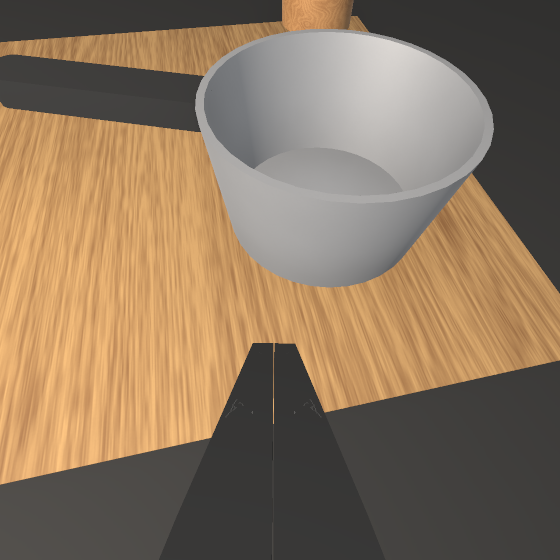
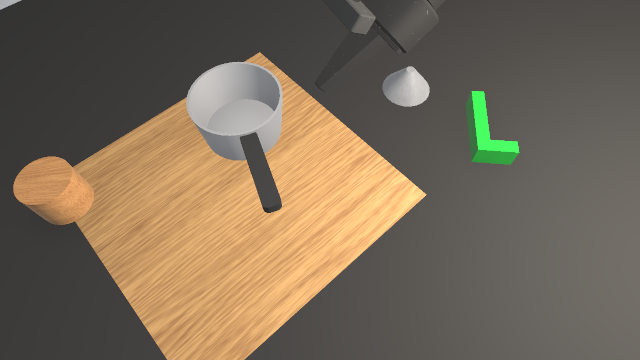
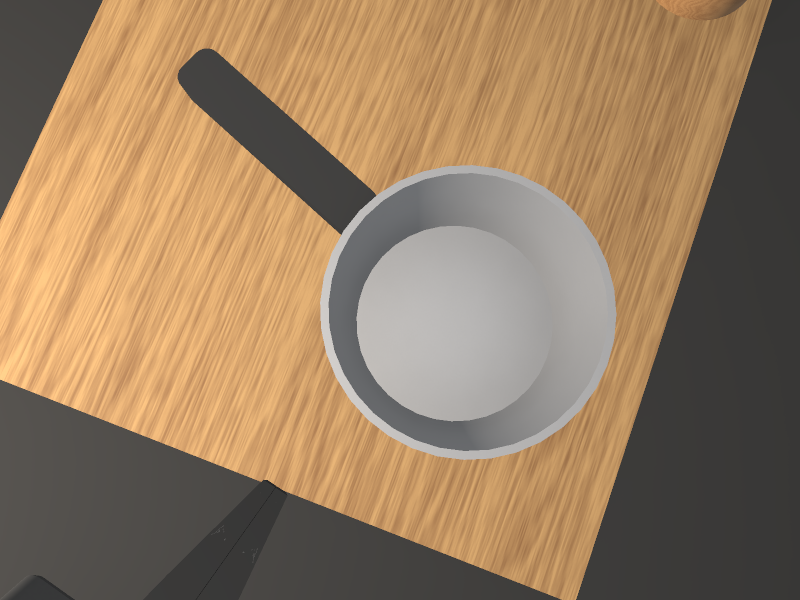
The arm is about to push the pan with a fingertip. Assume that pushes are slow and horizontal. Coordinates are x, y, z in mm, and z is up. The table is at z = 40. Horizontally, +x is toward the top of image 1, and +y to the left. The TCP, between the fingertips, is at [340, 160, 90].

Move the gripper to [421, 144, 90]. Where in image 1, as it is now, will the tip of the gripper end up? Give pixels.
[312, 176]

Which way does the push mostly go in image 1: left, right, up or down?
up

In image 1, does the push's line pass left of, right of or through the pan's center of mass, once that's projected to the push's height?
Through it

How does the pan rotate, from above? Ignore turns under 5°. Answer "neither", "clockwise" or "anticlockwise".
neither

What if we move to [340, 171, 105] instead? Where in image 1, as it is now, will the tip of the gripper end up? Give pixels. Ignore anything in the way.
[230, 343]

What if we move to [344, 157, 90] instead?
[285, 350]

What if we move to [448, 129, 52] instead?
[331, 195]

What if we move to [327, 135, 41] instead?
[335, 431]
